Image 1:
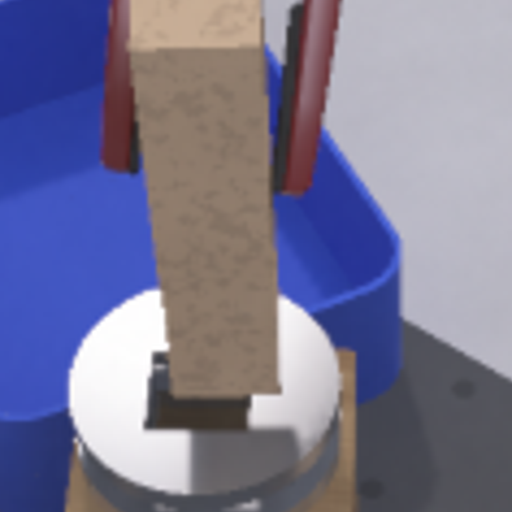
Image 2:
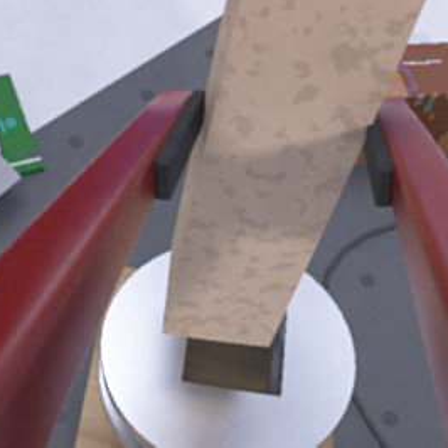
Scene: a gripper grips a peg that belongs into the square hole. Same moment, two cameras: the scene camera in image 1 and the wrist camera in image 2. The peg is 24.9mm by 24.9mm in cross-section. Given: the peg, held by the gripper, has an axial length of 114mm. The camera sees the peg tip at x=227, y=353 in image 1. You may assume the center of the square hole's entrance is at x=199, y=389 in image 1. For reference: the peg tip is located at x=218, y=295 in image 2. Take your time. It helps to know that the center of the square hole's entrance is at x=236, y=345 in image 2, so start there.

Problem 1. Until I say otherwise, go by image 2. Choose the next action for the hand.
Swing the peg's rear end 2.4° toward the viewer, pivoting on its leading end. Turn it 2.8° clockwise, as seen from its rear end. Shift the peg 8.6 mm to the right and 1.9 mm toward the viewer. Then guide it straight in.

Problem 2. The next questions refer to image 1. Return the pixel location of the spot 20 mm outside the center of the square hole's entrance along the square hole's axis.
x=194, y=337

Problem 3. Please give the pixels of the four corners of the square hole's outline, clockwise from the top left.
x=151, y=348, x=254, y=349, x=249, y=432, x=143, y=431

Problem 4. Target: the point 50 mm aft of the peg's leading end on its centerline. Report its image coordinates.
x=214, y=215

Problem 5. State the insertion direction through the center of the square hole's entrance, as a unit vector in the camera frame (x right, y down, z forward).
[0.01, 0.64, 0.77]

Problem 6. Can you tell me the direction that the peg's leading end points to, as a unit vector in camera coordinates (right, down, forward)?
[0.00, 0.61, 0.79]

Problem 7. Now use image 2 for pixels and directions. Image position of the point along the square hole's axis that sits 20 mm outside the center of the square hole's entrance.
x=250, y=312

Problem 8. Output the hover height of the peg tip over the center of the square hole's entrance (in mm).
18.9 mm

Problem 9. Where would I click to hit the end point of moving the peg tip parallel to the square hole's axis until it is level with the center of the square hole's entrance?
x=207, y=327

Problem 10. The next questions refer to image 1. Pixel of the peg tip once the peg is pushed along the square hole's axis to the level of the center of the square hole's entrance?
x=231, y=402

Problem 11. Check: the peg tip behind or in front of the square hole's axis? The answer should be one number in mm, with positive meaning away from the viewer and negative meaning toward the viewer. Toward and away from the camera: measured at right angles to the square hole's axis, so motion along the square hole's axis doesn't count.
-4.8

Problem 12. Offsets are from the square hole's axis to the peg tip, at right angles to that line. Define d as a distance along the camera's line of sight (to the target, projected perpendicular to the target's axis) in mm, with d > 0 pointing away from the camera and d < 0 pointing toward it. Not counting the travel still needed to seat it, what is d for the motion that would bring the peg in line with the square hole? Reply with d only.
4.8
